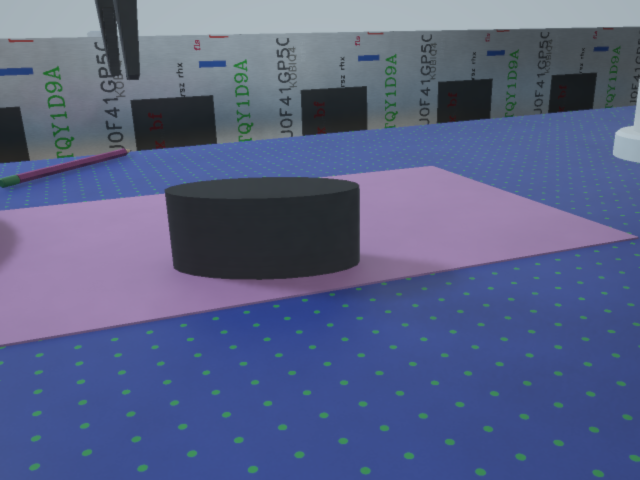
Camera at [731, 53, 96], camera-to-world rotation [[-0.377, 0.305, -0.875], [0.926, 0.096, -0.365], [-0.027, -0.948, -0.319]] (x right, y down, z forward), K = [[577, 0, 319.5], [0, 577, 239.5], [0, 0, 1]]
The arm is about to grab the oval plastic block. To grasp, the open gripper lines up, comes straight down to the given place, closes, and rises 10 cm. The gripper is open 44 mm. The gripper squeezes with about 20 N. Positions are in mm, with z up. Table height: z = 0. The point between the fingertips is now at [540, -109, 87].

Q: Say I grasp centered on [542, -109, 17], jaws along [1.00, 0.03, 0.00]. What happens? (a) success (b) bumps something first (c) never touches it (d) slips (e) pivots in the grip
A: b
